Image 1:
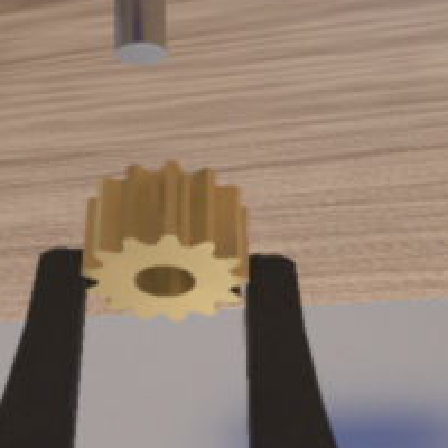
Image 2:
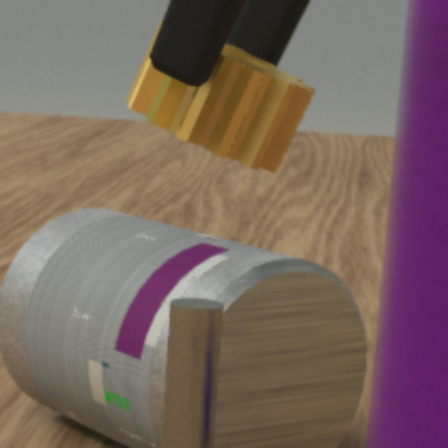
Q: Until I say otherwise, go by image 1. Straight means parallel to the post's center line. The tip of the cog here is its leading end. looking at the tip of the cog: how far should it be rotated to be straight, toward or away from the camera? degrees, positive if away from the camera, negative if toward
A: -21°
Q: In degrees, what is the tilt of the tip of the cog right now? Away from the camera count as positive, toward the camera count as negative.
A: +21°
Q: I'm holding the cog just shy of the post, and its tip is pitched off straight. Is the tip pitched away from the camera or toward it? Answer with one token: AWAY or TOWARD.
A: AWAY
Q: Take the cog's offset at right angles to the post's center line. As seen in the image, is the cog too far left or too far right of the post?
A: Too far right
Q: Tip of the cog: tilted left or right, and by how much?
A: Right by 3°
